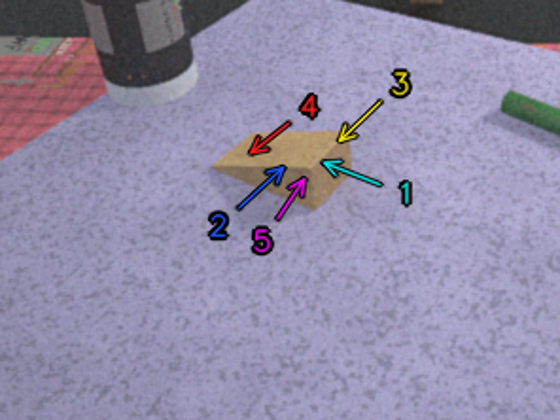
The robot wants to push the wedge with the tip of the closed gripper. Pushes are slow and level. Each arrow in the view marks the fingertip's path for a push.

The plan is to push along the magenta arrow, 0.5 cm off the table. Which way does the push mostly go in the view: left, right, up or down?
up

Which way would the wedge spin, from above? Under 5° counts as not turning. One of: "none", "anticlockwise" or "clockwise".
anticlockwise
